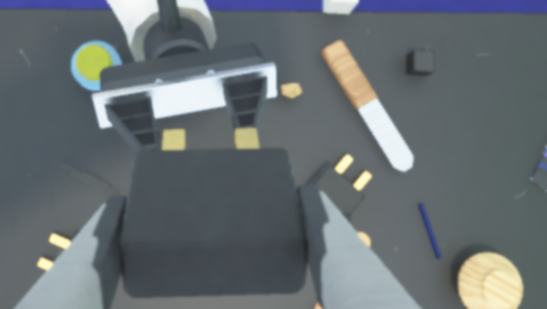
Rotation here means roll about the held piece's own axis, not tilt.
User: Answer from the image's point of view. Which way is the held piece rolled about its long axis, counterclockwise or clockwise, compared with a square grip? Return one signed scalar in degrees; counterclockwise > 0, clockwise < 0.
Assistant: -4
